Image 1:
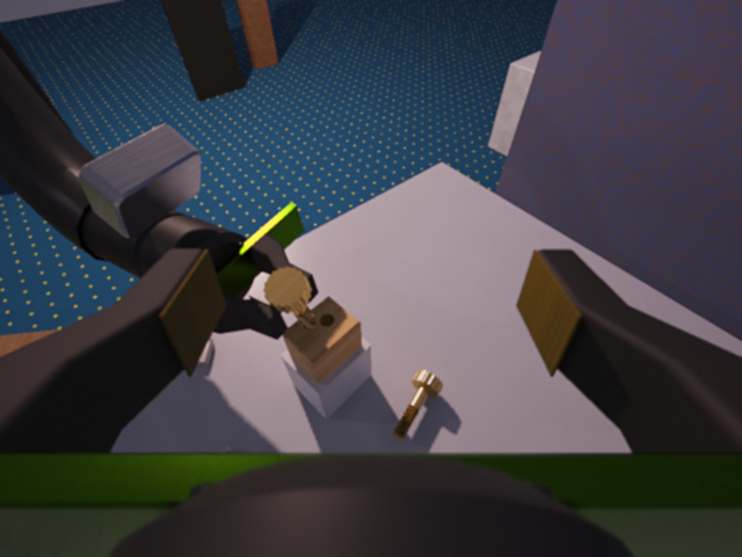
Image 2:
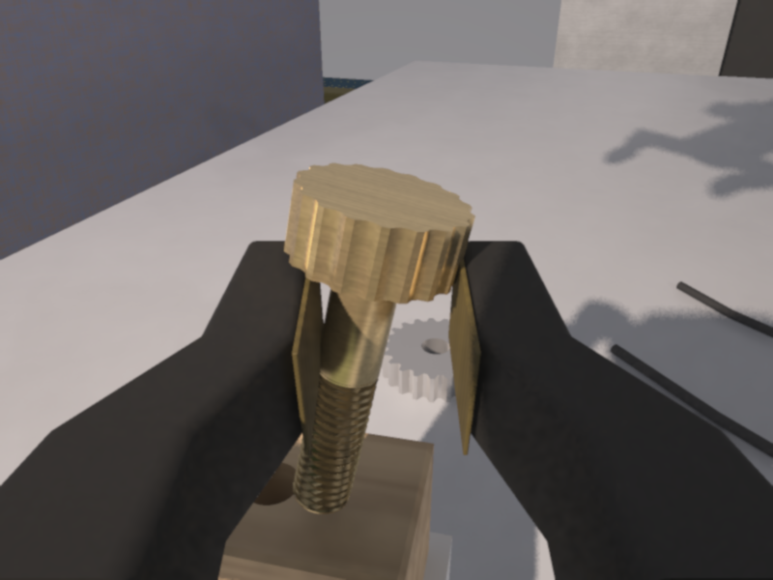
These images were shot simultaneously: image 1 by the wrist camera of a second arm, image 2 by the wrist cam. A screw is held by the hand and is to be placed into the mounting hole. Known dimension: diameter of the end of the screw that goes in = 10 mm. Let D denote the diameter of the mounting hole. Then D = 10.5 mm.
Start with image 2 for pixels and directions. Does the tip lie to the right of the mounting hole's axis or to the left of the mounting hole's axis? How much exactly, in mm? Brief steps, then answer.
Tip at (321, 492), mounting hole at (271, 482)
Gap along the axis ≈ 4.8 mm
Pushed straight in, it lands at (322, 512)
Its miss has a component of 48.1 px right
Scale that way ≈ 5.67 px/mm
Offset = 48.1 / 5.67 = 8.5 mm
Final answer: Right, 8.5 mm

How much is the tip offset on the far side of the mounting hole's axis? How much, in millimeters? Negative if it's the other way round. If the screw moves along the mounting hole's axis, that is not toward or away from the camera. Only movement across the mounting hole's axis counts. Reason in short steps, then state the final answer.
Image 2: tip at (321, 492), mounting hole at (271, 482)
Image 1: tip at (309, 322), mounting hole at (327, 320)
Let g be the gap along the axis, d the offset away from image 2's camera, and s the offset to the right in image 2
s ≈ 8.5 mm
In image 2 it looks -3.2 mm out along the axis: 0.7 g + 0.71 d - 0.04 s = -3.2
In image 1 it looks 0.6 mm out along the axis: 0.55 g - 0.45 d - 0.7 s = 0.6
Solving: g = 4.8 mm, d = -8.7 mm
Final answer: -8.7

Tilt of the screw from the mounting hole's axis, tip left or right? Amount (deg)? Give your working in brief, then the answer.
Tip at (321, 492)
50 mm back along its center line: (379, 223)
If it were straight, that would be at (301, 219)
The difference has a component of 77.2 px right
At about 7.52 px/mm, that's 77.2 / 7.52 = 10.3 mm
Its back end leans asin(10.3 / 50) = 12° that way, so its tip points left
Final answer: Left, 12 degrees

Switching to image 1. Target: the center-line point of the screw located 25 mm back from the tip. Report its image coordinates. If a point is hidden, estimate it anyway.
(299, 307)

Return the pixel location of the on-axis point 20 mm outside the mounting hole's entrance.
(323, 303)

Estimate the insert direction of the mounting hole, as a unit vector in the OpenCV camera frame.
[0.01, 0.63, 0.78]

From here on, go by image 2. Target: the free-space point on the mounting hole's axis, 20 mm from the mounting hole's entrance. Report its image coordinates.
(260, 397)

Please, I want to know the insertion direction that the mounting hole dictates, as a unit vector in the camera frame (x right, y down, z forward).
[0.00, 0.88, 0.48]

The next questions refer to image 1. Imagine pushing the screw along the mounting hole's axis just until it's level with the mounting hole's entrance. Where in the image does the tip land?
(310, 326)
